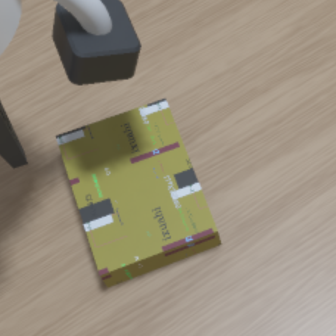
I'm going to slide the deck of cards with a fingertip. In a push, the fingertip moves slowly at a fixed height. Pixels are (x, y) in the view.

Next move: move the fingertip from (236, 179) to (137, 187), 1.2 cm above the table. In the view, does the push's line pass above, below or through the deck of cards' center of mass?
Through it

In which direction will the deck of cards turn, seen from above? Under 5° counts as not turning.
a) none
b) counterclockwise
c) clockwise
a
